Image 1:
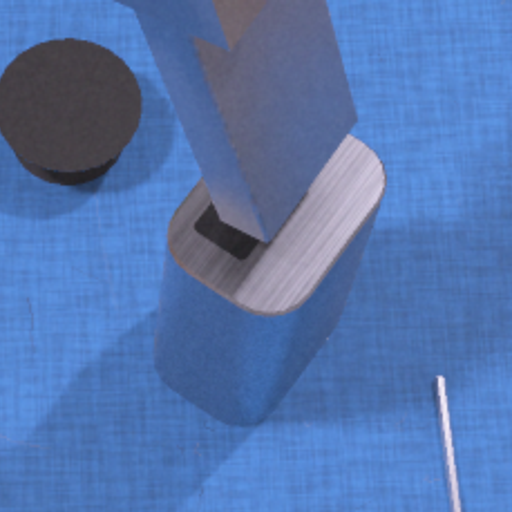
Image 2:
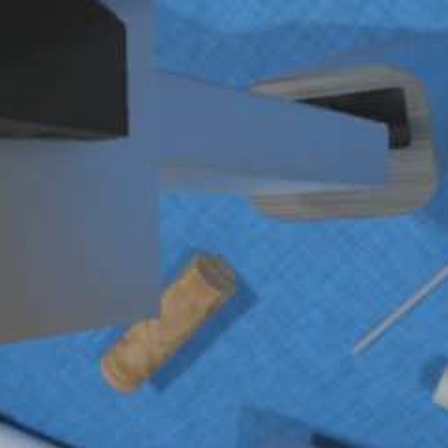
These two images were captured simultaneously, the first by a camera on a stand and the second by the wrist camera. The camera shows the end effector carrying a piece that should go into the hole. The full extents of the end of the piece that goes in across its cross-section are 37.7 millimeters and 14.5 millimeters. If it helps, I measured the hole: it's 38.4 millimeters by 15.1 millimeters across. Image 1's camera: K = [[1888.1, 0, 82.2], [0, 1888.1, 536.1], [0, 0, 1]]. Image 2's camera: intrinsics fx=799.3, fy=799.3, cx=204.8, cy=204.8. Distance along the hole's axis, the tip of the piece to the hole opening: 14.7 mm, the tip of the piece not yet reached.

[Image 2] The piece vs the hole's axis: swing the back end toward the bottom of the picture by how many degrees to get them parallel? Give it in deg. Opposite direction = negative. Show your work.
Tip at [314, 161]
50 mm back along its center line: [191, 146]
If it were straight, that would be at [217, 227]
The difference has a component of 71.9 px toward the top of the picture
At about 5.13 px/mm, that's 71.9 / 5.13 = 14.0 mm
Its back end leans asin(14.0 / 50) = 16° that way, so its tip points toward the bottom of the picture
Answer: 16

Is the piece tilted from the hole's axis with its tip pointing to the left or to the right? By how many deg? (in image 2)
right, 8°

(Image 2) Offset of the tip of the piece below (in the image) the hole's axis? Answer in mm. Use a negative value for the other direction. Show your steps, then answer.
Tip at [314, 161], hole at [332, 125]
Gap along the axis ≈ 14.7 mm
Pushed straight in, it lands at [335, 147]
Its miss has a component of 22.0 px toward the bottom of the picture
Scale that way ≈ 3.87 px/mm
Offset = 22.0 / 3.87 = 5.7 mm
Answer: 5.7
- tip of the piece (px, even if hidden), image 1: [289, 170]
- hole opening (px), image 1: [262, 186]
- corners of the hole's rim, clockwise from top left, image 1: [281, 111], [333, 144], [243, 262], [190, 228]
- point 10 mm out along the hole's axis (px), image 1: [267, 166]
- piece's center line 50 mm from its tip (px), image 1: [245, 38]
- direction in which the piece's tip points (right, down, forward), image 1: [0.28, 0.38, 0.88]
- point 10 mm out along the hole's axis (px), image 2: [318, 133]
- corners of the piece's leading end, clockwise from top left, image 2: [250, 142], [385, 128], [387, 183], [251, 191]
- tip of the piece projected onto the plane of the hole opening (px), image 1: [282, 199]
